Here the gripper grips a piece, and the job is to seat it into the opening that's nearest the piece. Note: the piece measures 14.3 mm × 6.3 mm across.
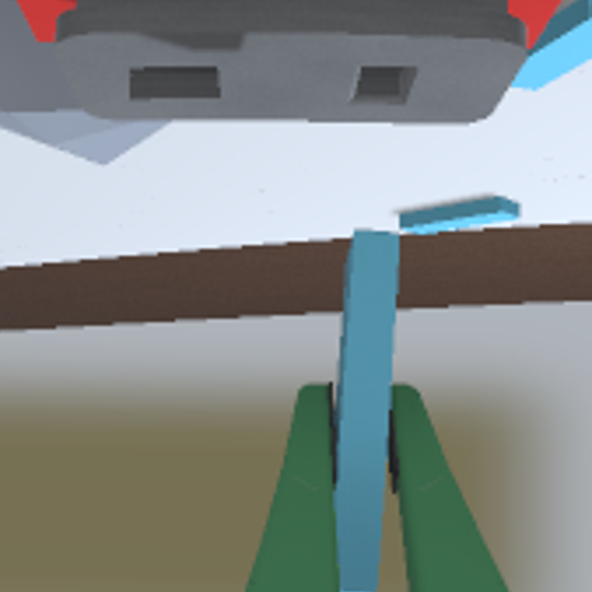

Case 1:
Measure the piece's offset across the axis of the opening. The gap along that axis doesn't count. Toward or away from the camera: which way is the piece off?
Toward the camera

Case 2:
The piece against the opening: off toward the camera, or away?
toward the camera

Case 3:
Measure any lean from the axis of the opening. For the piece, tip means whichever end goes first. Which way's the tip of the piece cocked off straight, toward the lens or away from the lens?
Away

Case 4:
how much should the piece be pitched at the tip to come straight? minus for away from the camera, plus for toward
+8°

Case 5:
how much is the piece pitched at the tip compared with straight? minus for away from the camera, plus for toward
-8°

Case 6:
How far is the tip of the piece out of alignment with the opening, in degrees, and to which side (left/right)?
4 degrees, right

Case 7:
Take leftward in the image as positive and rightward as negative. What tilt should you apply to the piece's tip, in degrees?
4°

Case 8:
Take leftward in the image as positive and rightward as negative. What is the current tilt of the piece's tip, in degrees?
-4°

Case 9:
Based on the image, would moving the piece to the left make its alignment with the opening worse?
Yes

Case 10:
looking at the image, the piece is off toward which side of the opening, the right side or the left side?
the left side

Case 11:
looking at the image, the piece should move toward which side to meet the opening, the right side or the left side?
the right side
